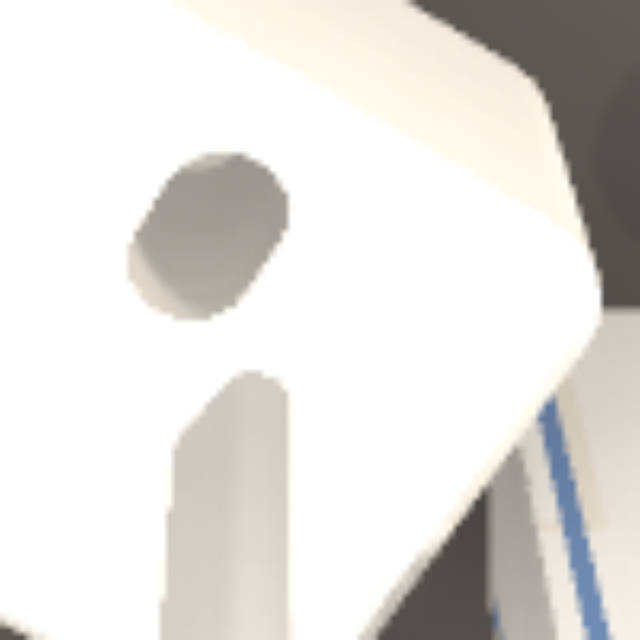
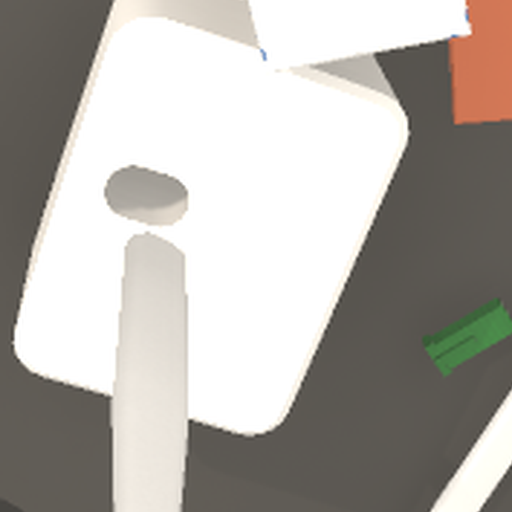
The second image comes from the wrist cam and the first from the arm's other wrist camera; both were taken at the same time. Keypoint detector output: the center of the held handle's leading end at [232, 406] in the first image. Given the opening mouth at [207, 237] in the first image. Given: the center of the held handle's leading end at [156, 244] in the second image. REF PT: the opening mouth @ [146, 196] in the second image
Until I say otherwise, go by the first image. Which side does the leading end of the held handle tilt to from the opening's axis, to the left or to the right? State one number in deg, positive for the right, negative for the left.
+1

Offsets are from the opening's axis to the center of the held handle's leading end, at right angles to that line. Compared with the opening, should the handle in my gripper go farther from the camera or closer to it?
It should go closer to the camera.

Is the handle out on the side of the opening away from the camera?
Yes

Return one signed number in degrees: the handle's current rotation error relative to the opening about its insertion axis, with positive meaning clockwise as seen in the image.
8
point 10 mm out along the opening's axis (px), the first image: [207, 285]
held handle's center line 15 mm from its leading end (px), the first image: [228, 498]
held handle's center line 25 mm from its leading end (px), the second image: [153, 316]
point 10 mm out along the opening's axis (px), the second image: [146, 217]
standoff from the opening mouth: 2.74 cm
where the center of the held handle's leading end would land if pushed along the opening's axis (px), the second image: [157, 184]
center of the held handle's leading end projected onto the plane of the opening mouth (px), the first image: [230, 262]
